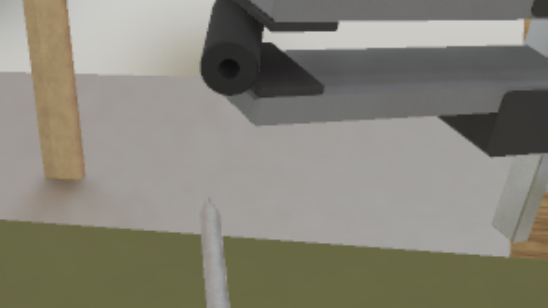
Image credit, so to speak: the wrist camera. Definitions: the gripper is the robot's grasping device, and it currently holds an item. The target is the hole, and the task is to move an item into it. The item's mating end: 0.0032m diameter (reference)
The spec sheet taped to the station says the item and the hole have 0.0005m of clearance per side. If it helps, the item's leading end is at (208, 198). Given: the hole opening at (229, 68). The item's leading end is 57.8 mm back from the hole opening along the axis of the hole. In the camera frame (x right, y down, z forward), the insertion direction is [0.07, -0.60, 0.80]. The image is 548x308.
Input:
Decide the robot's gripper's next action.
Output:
Swing the item's tail end 8 degrees to the left and 2 degrees toward the viewer, pivoting on its tip. Move the item 3.4 mm away from the viewer. Then push it straight in.
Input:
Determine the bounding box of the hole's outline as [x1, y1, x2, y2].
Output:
[218, 58, 239, 78]
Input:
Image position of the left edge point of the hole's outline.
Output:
(218, 67)
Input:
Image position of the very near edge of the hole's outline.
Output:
(230, 59)
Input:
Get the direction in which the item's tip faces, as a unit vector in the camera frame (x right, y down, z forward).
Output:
[-0.06, -0.65, 0.76]
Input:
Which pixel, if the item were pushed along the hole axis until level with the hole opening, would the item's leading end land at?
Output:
(232, 52)
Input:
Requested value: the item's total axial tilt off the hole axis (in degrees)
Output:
8 degrees
